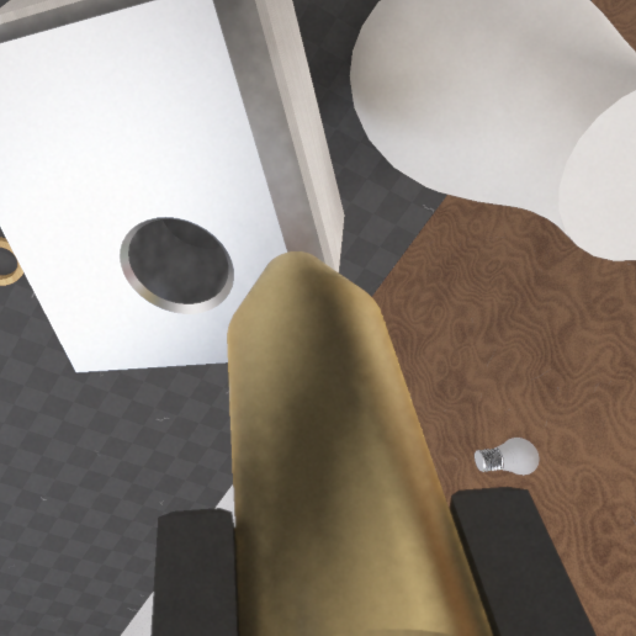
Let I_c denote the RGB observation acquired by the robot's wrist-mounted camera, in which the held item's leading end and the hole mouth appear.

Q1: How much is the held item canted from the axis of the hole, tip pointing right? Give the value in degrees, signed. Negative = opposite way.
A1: -14

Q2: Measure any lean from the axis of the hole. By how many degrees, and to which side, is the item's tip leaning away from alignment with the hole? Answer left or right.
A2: 14 degrees, left

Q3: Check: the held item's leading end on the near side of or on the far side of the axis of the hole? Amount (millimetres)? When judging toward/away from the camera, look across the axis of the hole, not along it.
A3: near side, 36 mm

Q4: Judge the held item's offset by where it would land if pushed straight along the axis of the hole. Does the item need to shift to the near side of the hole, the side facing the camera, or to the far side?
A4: far

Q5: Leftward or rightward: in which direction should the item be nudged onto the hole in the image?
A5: Leftward

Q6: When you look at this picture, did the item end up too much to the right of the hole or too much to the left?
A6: right

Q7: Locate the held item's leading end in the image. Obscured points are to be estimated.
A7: (293, 276)

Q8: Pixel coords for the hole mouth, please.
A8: (175, 267)

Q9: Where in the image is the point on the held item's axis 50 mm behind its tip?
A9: (339, 516)

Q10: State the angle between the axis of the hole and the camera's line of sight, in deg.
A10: 40 deg

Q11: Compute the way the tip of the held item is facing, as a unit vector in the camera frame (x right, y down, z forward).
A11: [-0.01, -0.53, 0.85]

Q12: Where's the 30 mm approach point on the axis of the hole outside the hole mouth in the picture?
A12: (140, 342)

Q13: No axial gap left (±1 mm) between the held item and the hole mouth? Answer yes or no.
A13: no

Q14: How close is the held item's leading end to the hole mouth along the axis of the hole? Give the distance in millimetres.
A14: 33 mm

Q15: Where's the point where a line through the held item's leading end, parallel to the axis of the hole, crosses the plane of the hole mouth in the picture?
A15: (309, 194)
